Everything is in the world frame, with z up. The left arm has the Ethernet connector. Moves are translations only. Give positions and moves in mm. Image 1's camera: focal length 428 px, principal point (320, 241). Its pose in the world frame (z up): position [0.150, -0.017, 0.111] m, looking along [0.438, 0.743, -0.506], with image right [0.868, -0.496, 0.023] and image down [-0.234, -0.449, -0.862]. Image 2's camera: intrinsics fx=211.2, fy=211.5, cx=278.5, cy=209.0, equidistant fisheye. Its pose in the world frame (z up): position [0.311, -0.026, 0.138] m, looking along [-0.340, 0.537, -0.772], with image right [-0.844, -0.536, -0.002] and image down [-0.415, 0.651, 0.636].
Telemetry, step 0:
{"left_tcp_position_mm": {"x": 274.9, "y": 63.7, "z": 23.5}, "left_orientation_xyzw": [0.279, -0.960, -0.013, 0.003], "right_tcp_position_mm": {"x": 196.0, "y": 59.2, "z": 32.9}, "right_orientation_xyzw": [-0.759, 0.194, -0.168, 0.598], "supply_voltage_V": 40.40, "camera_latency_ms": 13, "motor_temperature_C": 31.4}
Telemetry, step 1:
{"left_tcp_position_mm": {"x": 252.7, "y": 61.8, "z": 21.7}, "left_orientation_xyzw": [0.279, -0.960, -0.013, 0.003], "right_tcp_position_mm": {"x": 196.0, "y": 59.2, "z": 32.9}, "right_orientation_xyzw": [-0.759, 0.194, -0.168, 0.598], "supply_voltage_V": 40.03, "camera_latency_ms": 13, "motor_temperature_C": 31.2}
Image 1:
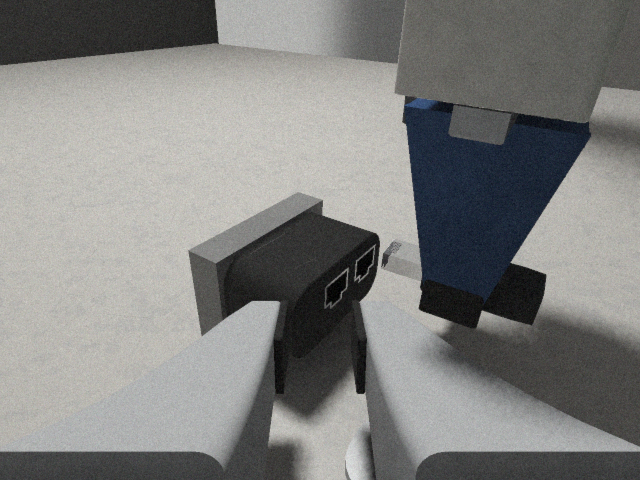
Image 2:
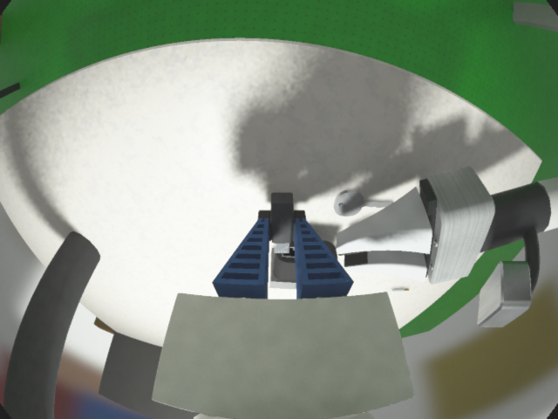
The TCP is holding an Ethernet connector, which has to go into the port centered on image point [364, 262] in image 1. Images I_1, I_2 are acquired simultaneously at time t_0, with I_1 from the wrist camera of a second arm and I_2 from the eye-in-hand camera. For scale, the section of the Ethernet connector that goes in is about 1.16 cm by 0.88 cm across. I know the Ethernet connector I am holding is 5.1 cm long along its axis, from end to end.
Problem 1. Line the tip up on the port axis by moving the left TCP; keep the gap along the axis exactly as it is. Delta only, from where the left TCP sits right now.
{"x": -7.1, "y": -3.4, "z": -1.8}
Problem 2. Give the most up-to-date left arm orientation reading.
[0.279, -0.960, -0.013, 0.003]
